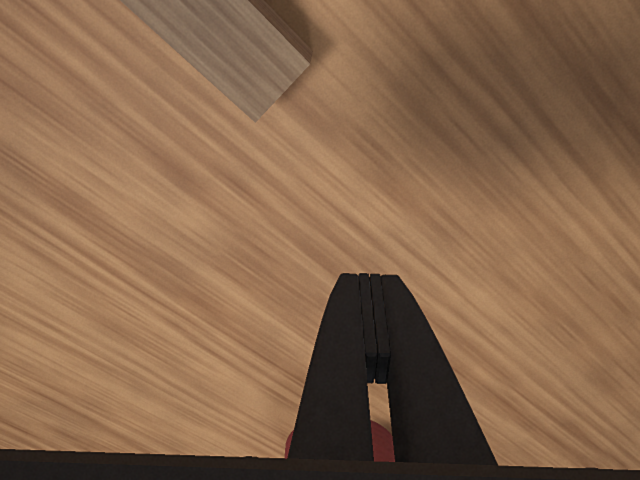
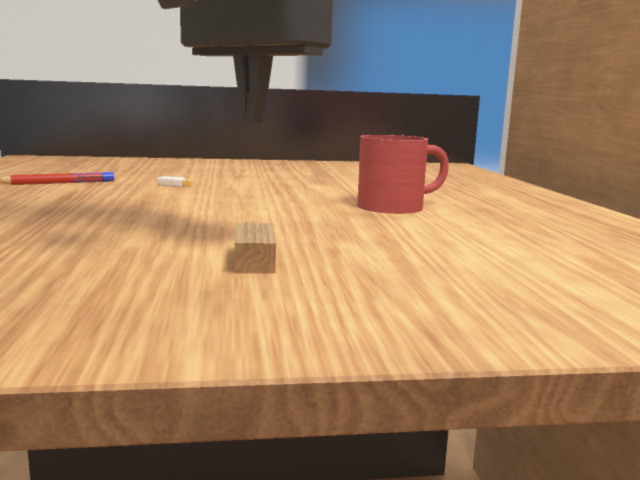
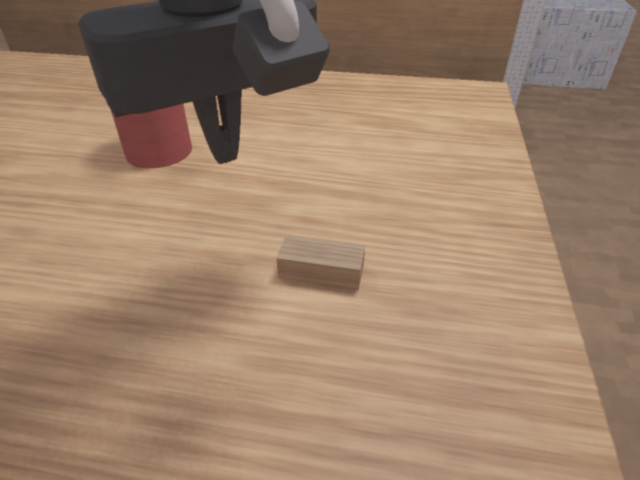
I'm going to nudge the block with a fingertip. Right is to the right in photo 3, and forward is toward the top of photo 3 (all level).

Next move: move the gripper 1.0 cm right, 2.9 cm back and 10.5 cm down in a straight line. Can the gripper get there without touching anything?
No
